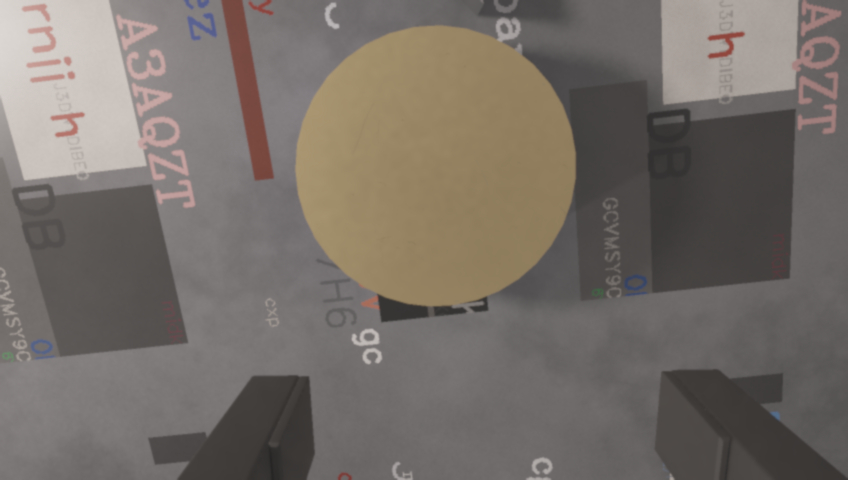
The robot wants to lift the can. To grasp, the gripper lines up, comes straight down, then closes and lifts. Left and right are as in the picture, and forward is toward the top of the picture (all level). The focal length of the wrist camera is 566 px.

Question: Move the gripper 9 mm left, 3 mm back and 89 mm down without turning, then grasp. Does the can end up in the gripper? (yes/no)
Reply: no
